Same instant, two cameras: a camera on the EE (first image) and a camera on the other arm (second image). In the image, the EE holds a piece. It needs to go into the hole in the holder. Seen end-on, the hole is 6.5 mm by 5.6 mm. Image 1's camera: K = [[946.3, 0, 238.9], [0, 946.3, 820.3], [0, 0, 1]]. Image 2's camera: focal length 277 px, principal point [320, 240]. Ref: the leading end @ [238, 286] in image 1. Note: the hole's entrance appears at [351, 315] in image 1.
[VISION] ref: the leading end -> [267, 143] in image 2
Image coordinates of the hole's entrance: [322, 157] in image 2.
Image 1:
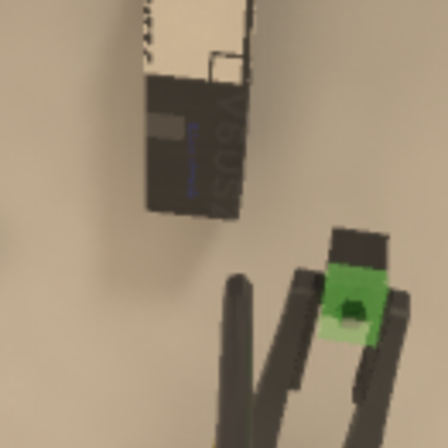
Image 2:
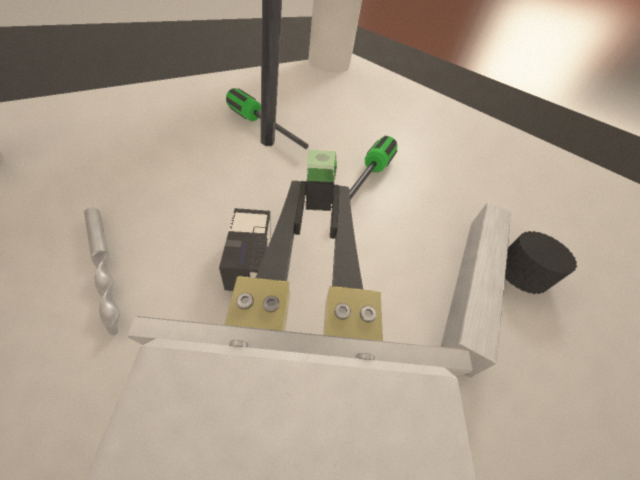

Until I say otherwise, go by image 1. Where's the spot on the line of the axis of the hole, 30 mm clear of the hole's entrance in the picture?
[345, 398]

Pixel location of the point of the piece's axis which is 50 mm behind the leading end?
[234, 429]

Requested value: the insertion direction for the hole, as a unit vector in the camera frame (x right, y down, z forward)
[0.10, -0.81, 0.58]

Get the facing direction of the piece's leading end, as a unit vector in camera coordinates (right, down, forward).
[0.01, -0.80, 0.60]

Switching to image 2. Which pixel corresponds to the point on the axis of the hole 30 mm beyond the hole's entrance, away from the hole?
[329, 77]

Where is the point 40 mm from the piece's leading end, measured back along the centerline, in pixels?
[271, 21]

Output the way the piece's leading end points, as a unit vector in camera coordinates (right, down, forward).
[-0.17, 0.68, 0.72]

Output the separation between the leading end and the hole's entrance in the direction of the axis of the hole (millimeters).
3 mm

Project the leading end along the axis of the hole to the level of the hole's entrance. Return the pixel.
[267, 149]

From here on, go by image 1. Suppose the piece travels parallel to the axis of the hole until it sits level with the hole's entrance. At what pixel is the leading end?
[239, 280]

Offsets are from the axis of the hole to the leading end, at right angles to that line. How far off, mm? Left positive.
23 mm

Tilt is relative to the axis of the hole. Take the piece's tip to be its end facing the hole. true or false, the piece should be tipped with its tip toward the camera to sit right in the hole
true

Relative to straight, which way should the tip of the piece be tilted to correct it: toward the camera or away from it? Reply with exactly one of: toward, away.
toward

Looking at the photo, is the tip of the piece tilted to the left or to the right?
To the left.

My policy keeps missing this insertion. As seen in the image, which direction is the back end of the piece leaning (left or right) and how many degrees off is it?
Right, 5 degrees

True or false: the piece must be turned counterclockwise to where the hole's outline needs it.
False

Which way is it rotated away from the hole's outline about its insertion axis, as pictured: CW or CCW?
CCW

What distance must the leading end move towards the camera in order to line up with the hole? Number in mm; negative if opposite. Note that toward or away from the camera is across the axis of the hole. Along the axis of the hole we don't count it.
-3
